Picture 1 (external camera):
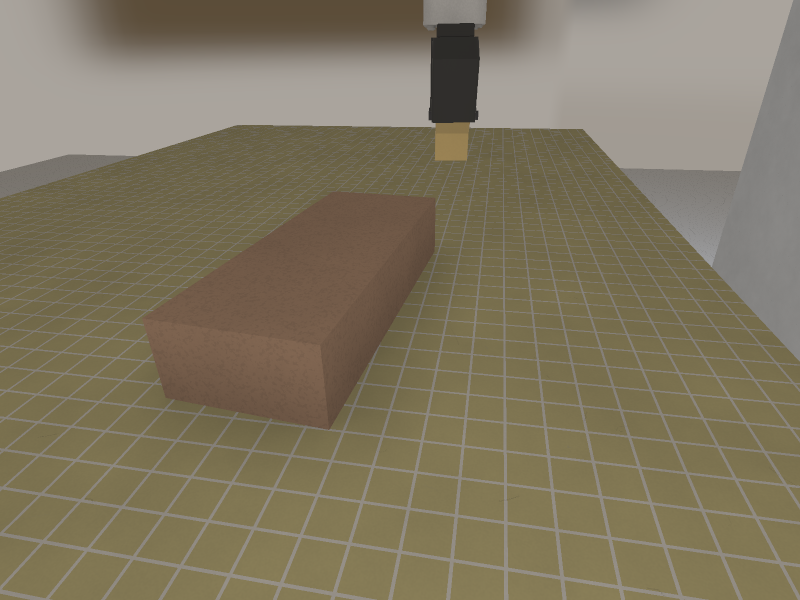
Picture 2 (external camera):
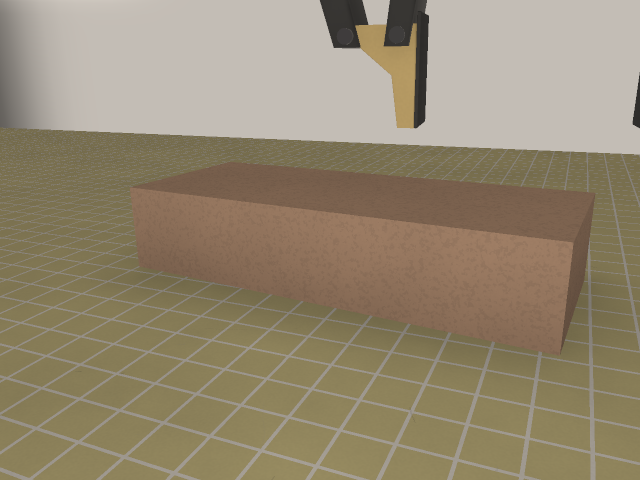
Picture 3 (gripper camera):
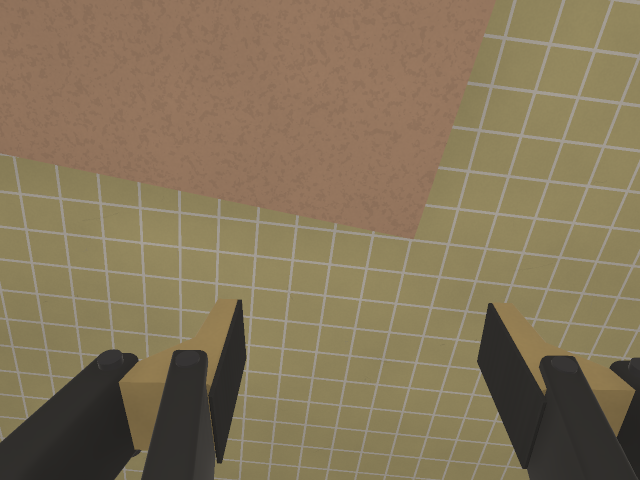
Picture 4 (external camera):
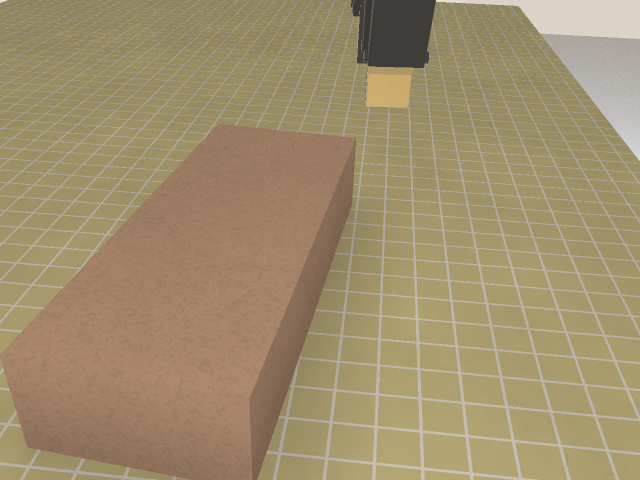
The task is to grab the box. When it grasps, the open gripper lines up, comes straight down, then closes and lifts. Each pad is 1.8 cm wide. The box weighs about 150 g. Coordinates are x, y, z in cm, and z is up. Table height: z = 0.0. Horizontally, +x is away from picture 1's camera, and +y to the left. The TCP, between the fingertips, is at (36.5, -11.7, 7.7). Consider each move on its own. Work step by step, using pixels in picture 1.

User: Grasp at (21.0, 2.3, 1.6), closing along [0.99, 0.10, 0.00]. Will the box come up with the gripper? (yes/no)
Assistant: Open fingertips: (162, 339) and (108, 428)
Their height above the table: 1.6 cm
Way in: clear.
The fingers overlap it by 2.4 cm from their tips.
They only catch its edge, so the first finger pushes it aside.
Answer: no

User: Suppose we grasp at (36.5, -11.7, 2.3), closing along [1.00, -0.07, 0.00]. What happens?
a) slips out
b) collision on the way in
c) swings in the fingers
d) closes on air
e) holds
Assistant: Open fingertips: (447, 245) and (446, 216)
Their height above the table: 2.3 cm
Way in: clear.
The fingers overlap it by 1.6 cm from their tips.
They meet a corner or a slope.
That's too steep for friction to hold.
Answer: a
